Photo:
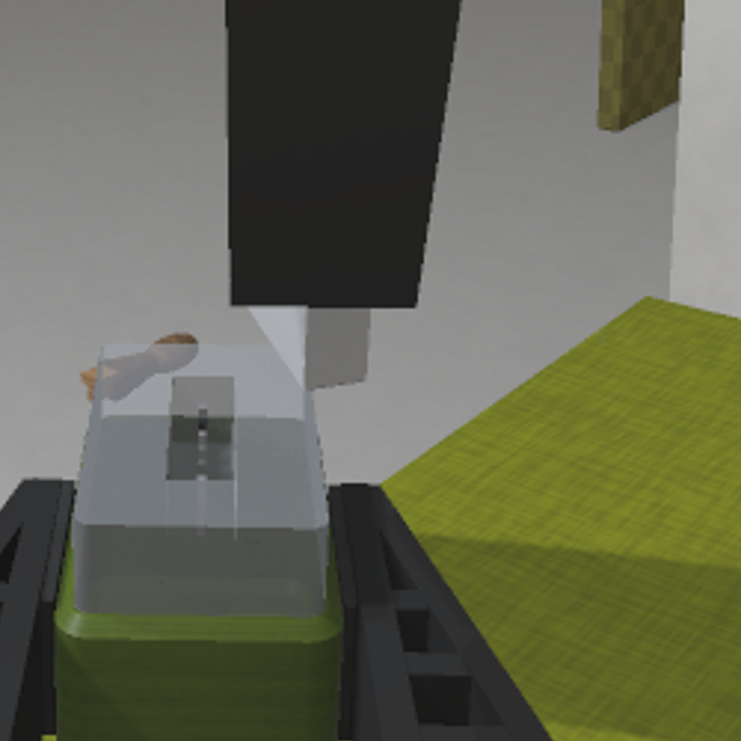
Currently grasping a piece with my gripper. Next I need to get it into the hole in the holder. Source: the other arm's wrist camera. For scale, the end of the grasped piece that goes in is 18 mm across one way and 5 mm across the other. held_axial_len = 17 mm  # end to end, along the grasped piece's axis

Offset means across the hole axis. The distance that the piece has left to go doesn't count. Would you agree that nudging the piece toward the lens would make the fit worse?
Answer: Yes
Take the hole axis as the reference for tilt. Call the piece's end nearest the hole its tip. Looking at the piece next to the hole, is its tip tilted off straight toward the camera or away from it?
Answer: Its tip is tilted off away from the camera.
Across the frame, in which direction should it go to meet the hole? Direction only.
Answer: left
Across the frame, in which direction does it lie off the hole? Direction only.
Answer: right
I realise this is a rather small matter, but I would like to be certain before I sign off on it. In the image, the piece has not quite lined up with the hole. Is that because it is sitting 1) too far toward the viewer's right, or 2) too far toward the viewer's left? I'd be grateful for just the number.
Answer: 1
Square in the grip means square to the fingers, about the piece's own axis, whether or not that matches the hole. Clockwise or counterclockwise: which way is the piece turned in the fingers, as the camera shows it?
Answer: counterclockwise
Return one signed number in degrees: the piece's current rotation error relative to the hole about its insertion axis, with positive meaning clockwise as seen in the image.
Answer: -17.4
